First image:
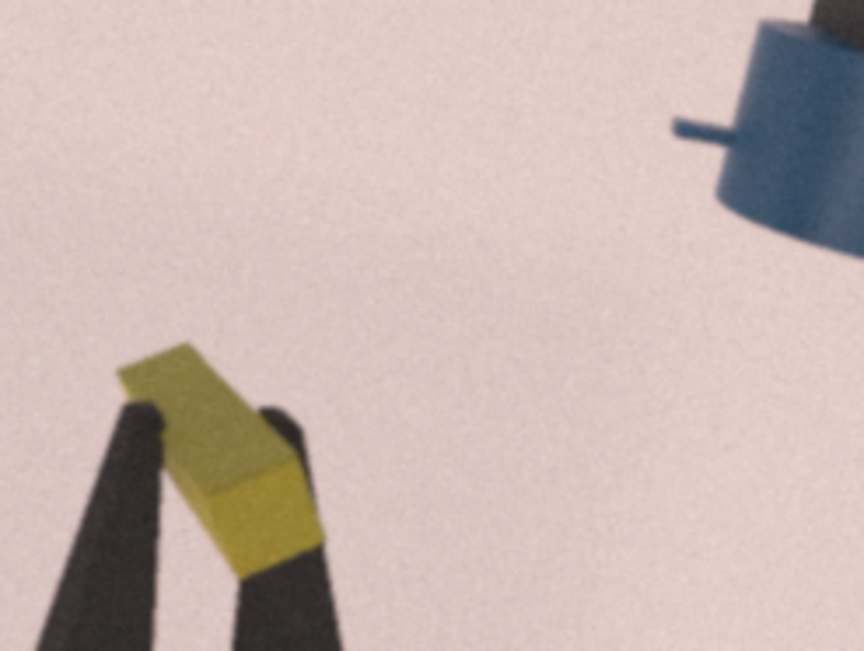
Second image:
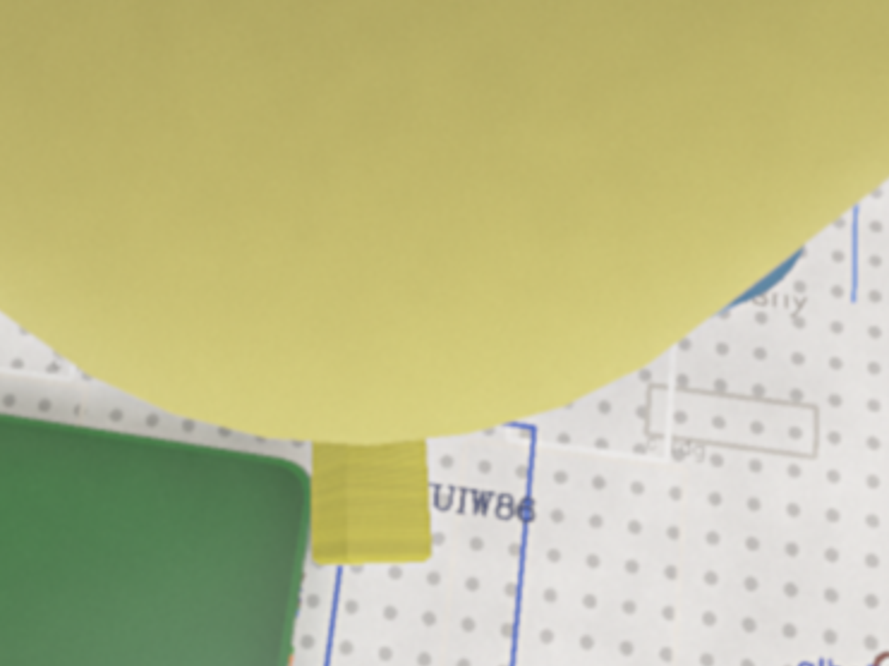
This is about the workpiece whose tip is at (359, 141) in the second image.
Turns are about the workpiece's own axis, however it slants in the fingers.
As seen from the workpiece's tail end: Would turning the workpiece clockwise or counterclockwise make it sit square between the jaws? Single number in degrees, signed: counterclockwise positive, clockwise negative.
25
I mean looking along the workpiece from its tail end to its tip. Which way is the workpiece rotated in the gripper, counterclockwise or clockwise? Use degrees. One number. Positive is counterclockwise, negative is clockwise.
-25
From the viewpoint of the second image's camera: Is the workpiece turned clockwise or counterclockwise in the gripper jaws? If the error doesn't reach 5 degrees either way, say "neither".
Clockwise
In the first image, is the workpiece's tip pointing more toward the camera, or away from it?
Toward
